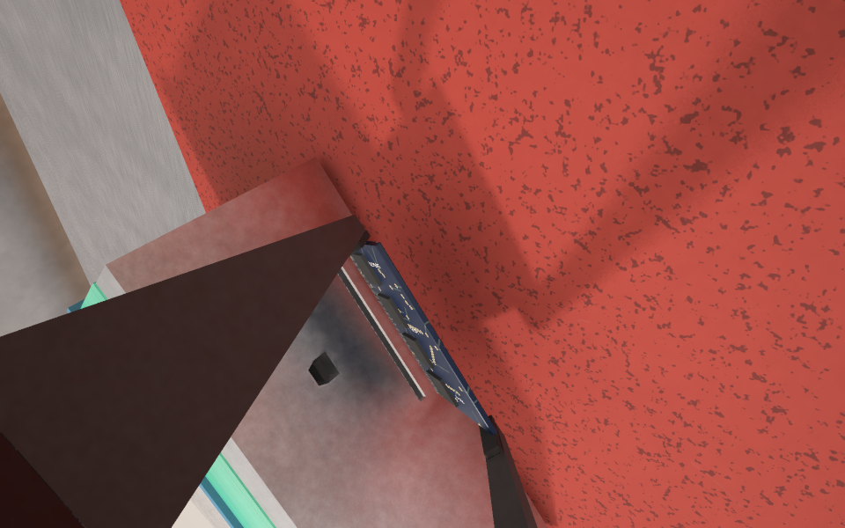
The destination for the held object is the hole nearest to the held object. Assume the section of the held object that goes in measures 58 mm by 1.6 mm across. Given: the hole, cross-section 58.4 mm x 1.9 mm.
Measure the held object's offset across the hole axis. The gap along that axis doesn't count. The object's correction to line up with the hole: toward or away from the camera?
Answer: Toward

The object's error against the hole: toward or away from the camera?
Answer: Away

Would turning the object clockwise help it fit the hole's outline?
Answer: Yes.

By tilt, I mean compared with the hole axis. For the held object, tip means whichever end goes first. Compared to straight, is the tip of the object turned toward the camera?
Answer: No

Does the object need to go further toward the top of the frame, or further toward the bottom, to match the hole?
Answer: Further toward the bottom

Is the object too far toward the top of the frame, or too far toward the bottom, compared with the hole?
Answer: Too far toward the top

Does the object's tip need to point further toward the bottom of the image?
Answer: Yes

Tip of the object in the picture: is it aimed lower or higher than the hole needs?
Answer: higher
